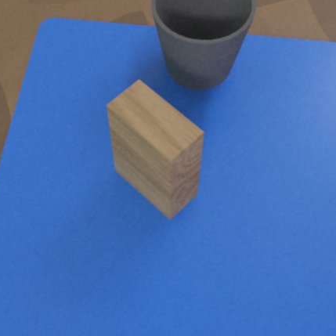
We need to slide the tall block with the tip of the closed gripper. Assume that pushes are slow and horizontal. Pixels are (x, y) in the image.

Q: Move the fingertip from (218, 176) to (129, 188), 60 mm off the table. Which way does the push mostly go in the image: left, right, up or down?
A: left

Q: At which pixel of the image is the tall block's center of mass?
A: (155, 153)

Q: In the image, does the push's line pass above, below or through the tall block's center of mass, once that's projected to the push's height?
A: Below it

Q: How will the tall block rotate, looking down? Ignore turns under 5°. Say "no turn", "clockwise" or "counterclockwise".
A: clockwise
